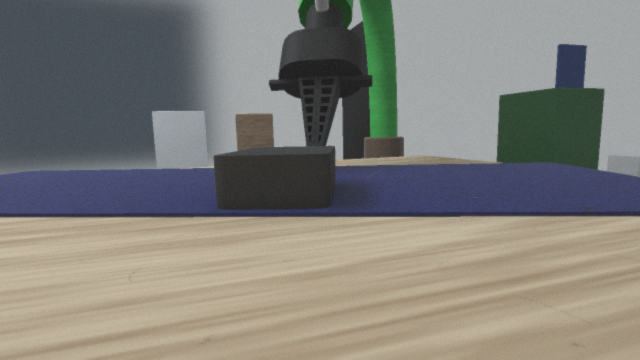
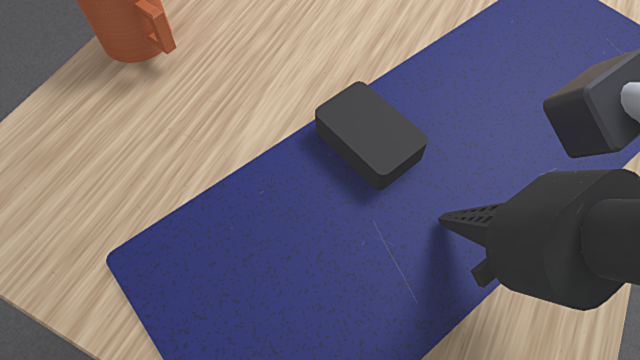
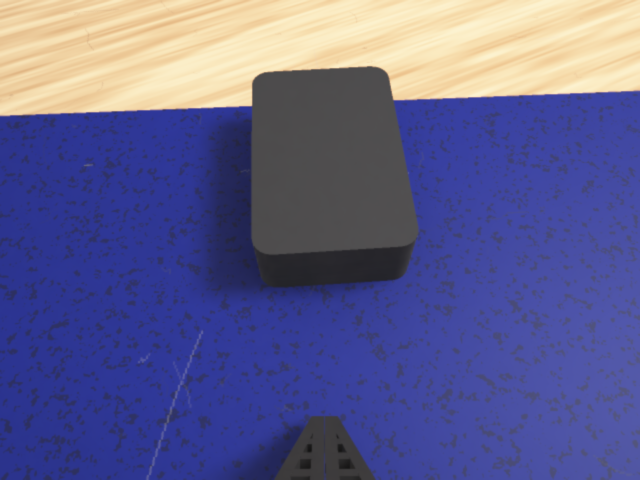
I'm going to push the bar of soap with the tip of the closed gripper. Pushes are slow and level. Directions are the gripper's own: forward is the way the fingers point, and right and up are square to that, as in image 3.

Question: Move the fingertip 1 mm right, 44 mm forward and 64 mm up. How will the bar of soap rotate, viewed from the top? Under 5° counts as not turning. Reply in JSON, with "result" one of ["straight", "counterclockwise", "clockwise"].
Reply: {"result": "straight"}

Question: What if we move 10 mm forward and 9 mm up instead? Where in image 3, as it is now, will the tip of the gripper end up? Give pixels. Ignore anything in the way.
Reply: [324, 389]
